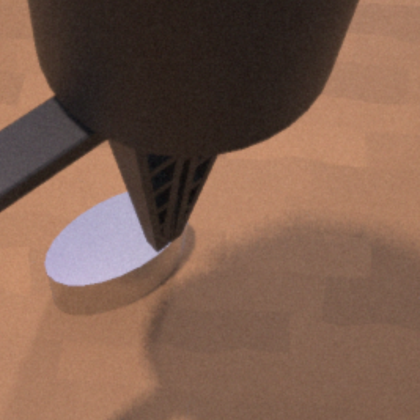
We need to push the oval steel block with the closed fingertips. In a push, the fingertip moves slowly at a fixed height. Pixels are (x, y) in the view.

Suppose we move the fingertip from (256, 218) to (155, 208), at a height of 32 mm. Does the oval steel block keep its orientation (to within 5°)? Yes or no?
No
